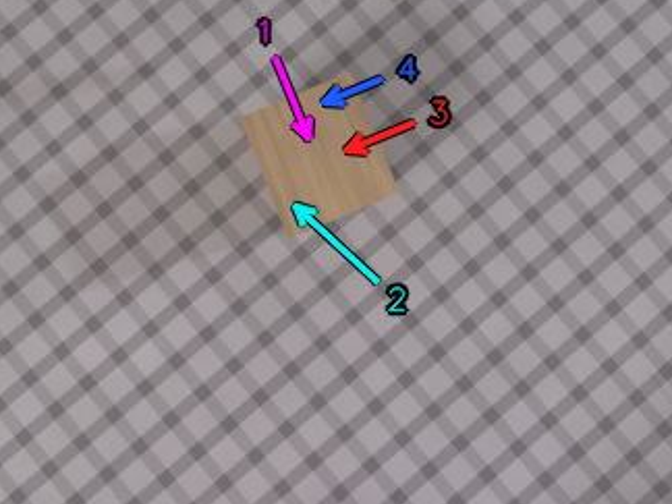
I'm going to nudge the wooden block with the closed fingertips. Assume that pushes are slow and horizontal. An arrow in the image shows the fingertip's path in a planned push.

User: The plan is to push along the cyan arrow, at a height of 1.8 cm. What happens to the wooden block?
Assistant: It slides, and turns clockwise by about 25° (seen from above).
